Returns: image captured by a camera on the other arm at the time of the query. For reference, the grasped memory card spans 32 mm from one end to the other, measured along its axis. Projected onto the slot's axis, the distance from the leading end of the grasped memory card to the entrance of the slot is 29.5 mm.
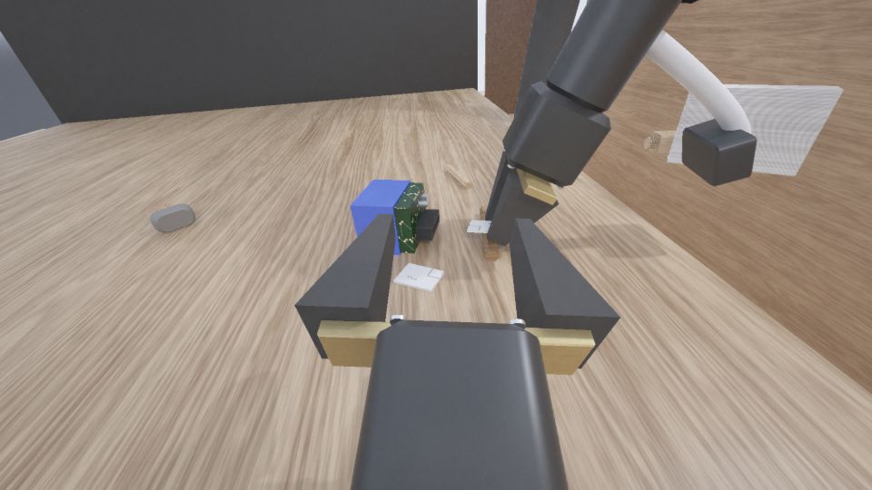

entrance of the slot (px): (435, 224)
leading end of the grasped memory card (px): (469, 225)
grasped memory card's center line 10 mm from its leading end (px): (480, 226)
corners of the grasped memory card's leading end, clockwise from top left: (471, 220), (471, 222), (466, 232), (466, 229)
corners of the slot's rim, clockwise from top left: (438, 215), (438, 219), (433, 233), (432, 230)
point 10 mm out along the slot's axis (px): (447, 225)
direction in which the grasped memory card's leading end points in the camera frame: [-0.97, -0.06, 0.24]
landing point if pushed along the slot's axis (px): (435, 224)
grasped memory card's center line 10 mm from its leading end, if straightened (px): (480, 226)
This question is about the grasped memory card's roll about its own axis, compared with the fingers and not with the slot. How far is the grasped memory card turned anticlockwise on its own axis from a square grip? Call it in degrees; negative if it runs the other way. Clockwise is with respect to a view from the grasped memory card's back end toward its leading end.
-10
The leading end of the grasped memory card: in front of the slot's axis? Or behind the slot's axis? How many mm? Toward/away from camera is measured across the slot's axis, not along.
Can't tell exactly from this view: probably between 6.0 mm in front and 12.0 mm behind. A closer look or another angle would help.
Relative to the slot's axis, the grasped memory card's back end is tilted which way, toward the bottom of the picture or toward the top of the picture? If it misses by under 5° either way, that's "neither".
neither
